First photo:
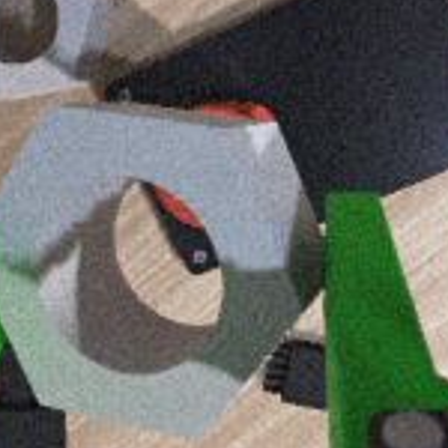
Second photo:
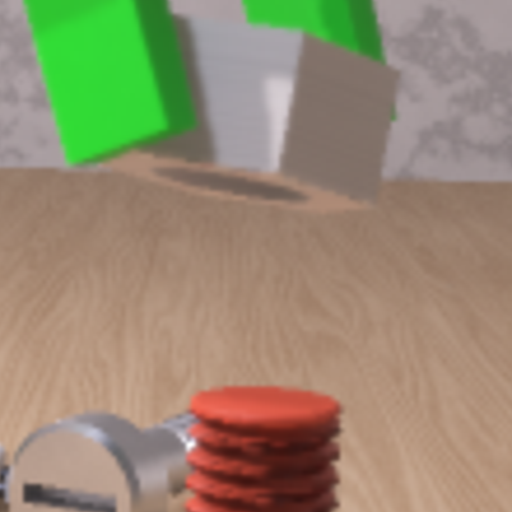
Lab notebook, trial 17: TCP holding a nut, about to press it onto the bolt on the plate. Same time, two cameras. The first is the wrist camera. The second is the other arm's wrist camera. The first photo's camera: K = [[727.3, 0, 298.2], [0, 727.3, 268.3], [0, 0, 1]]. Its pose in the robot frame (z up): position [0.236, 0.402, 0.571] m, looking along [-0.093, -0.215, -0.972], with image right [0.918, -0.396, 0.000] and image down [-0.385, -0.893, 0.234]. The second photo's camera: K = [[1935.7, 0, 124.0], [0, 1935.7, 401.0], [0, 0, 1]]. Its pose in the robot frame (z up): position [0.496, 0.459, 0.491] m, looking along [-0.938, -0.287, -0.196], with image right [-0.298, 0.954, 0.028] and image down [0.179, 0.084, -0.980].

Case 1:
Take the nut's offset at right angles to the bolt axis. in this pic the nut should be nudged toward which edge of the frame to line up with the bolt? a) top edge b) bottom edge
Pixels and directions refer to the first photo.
a

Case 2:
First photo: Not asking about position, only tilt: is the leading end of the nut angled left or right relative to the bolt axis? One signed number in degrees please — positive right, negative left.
14

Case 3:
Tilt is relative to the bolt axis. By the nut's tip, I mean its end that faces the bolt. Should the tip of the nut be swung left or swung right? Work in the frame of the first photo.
It should be swung left.
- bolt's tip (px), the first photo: [210, 169]
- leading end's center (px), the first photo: [190, 244]
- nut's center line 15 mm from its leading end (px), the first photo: [145, 268]
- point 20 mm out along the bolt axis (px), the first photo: [196, 181]
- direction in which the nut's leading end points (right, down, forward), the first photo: [0.24, -0.23, 0.94]
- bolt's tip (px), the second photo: [265, 399]
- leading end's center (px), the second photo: [230, 184]
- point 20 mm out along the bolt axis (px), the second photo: [271, 268]
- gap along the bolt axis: 31.9 mm
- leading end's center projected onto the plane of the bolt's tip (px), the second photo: [222, 392]
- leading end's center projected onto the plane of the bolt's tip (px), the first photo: [215, 210]

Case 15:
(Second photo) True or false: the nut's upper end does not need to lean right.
true
